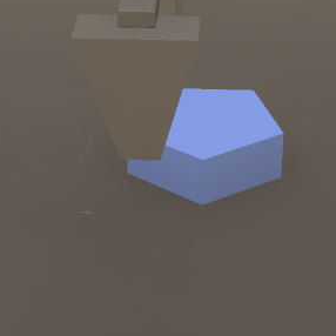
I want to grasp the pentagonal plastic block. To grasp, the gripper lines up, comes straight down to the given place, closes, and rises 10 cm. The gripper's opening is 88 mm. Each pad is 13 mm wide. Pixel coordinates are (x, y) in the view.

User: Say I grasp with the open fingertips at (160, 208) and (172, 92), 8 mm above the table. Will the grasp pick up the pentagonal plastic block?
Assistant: Yes.
